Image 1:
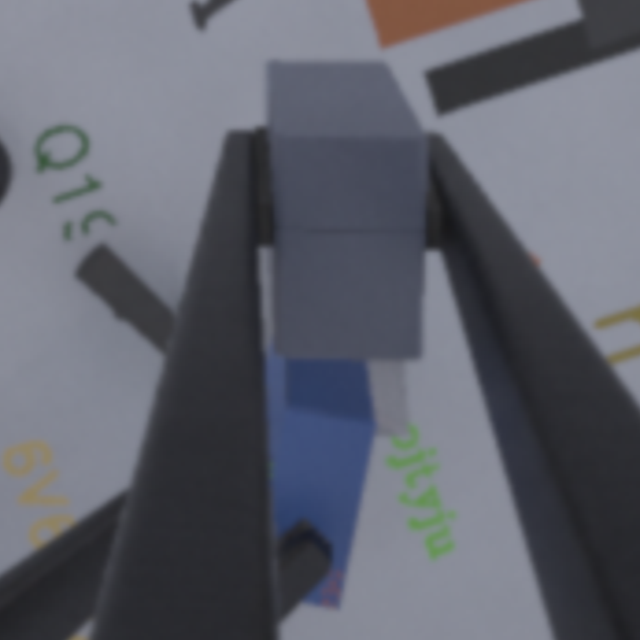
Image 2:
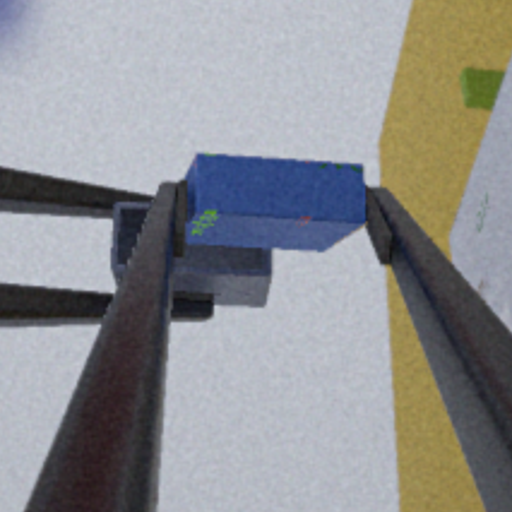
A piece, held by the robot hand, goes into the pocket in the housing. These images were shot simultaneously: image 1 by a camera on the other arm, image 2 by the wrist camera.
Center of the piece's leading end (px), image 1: (325, 340)
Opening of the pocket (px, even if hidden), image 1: (335, 293)
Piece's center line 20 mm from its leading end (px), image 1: (304, 453)
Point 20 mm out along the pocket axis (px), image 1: (333, 433)
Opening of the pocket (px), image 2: (191, 237)
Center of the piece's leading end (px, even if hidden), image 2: (249, 221)
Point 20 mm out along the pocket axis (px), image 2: (189, 207)
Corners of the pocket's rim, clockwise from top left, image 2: (120, 207), (264, 211), (266, 269), (116, 264)
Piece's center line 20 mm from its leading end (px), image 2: (268, 201)
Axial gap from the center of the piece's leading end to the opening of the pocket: 1.30 cm
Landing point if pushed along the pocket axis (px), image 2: (247, 240)
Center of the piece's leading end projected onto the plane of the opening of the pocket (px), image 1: (326, 255)
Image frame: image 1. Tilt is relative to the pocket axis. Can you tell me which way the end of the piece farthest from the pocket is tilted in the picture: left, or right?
Left
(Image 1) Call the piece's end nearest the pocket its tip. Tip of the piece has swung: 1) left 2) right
2
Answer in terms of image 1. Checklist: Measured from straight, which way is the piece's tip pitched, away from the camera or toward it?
The tip is pitched 8° toward the camera.
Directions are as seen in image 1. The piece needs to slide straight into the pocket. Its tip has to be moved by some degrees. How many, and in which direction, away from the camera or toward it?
8 degrees, away from the camera.
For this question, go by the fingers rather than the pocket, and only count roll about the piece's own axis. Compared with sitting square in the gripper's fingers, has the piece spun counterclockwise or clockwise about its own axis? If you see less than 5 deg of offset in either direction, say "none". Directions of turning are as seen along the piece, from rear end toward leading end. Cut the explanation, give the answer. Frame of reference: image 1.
none
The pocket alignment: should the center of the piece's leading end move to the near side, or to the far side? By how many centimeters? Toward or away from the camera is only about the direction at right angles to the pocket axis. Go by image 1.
Near side, 1.38 cm
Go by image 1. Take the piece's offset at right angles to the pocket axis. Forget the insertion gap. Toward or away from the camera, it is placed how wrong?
Too far away from the camera
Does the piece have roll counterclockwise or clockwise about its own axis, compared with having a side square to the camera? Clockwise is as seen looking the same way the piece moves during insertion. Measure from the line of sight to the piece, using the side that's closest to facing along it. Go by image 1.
Clockwise
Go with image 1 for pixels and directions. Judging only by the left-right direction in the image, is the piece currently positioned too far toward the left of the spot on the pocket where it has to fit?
Yes
